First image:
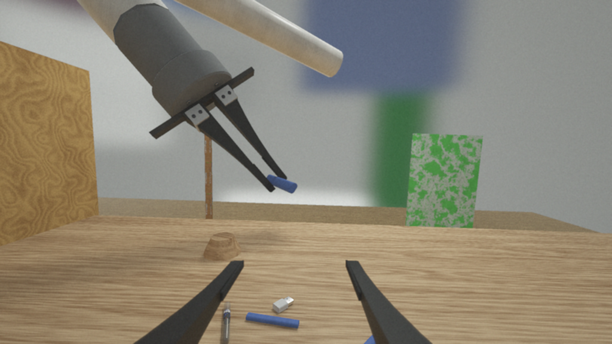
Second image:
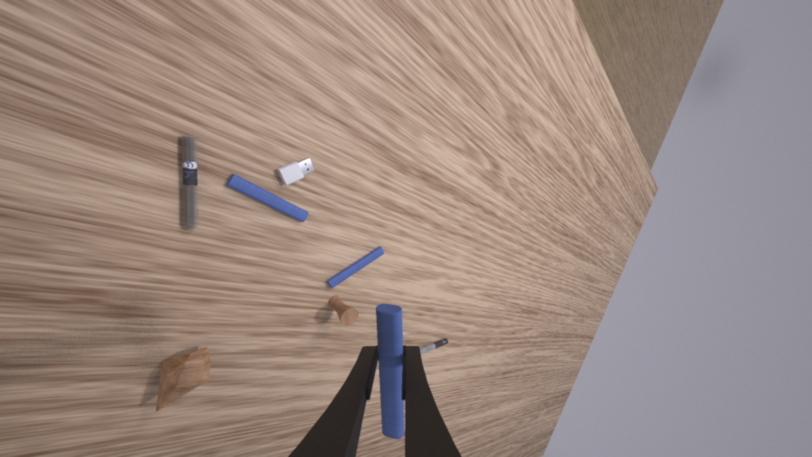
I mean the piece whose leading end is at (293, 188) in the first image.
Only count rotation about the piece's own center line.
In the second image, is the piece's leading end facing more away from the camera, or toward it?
away
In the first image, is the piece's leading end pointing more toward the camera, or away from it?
toward
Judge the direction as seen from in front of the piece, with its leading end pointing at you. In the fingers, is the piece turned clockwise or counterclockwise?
counterclockwise
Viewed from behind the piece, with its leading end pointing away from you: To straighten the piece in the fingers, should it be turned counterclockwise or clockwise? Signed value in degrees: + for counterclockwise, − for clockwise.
16.8
